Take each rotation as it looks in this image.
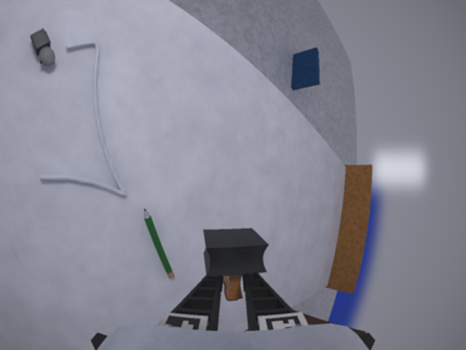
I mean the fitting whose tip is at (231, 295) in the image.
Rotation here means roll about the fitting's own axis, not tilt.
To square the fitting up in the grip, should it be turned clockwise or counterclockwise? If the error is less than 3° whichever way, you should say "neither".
Clockwise
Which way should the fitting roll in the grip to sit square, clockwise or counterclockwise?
Clockwise
